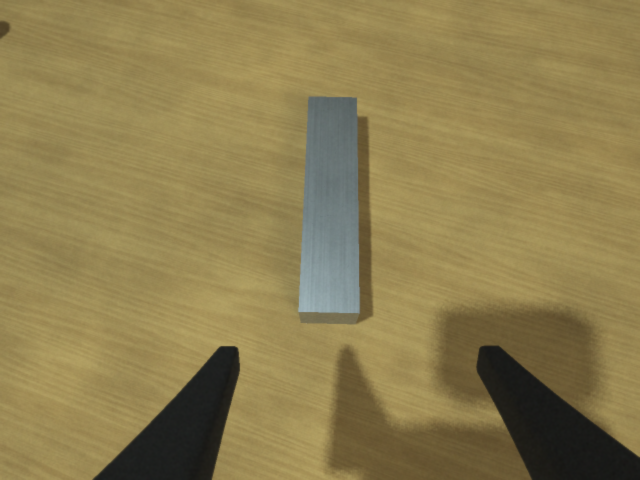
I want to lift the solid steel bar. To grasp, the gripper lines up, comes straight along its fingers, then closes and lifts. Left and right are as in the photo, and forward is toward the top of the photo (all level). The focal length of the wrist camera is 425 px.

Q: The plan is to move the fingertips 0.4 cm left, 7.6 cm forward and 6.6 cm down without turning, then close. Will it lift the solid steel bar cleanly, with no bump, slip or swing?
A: No.

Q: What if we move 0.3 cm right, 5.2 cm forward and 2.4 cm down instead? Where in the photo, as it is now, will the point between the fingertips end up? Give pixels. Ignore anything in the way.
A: [355, 219]

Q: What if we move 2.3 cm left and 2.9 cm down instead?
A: [280, 370]

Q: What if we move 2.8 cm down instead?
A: [351, 370]
